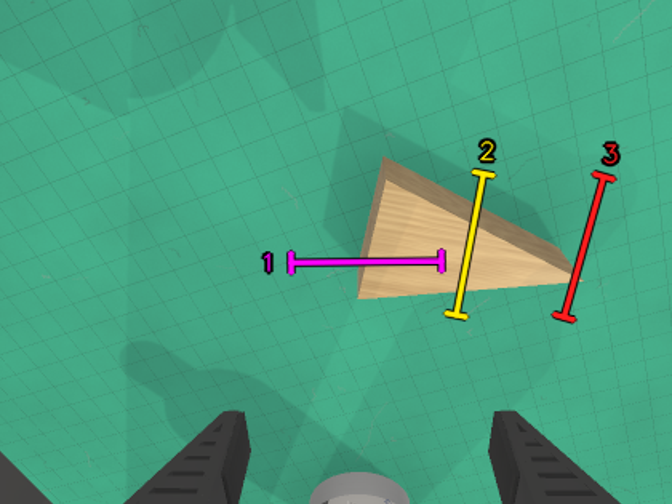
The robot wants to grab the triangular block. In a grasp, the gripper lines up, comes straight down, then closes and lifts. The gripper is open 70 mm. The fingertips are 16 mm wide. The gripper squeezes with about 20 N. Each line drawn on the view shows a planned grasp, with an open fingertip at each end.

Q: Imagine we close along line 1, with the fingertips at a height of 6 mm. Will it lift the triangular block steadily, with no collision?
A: No.
